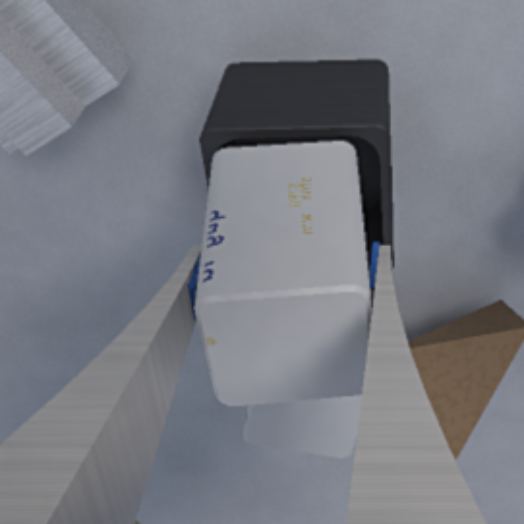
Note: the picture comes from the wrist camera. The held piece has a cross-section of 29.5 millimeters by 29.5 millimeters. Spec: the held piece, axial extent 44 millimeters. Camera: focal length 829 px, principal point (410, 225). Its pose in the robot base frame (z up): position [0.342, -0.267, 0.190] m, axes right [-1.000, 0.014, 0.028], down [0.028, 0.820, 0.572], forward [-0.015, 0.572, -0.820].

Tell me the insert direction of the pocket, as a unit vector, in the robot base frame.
[0.00, 0.00, -1.00]
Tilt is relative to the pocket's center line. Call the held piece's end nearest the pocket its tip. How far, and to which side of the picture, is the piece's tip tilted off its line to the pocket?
6° to the left
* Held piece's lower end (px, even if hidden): (290, 198)
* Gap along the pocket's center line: 4.4 mm
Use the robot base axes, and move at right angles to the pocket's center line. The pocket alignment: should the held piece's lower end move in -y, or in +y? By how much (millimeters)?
5.3 mm +y
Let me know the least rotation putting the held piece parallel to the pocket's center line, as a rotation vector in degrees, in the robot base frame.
[6, 5, 0]
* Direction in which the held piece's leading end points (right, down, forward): [-0.11, -0.65, 0.75]
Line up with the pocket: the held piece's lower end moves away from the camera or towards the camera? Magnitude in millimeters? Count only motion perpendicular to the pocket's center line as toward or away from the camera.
4.8 mm away
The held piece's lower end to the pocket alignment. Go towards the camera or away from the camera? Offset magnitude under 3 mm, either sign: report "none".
Away
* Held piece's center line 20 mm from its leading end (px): (290, 261)
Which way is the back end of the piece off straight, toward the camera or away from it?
Away from the camera, by 5°.
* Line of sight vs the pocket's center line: 34°
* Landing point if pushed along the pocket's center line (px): (291, 187)
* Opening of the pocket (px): (302, 207)
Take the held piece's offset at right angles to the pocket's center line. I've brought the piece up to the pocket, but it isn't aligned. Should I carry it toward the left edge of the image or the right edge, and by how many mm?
The right edge, 2.9 mm
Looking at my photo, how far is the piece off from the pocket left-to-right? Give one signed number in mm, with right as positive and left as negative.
-2.9 mm
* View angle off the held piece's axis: 39°
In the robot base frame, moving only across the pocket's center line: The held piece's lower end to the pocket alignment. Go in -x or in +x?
-x
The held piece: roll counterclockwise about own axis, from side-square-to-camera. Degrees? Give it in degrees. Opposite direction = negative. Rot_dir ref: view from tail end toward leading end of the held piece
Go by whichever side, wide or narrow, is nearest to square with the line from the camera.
5
